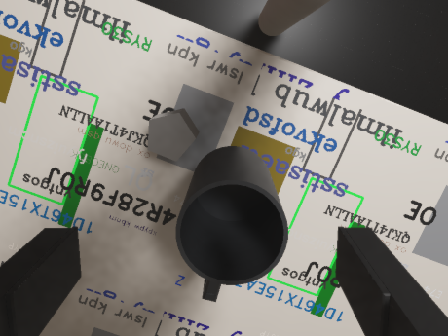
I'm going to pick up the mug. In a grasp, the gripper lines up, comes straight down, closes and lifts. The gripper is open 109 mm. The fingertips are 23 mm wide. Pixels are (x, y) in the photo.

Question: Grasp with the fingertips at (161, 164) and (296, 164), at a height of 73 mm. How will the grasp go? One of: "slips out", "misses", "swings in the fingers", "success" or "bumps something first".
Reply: slips out
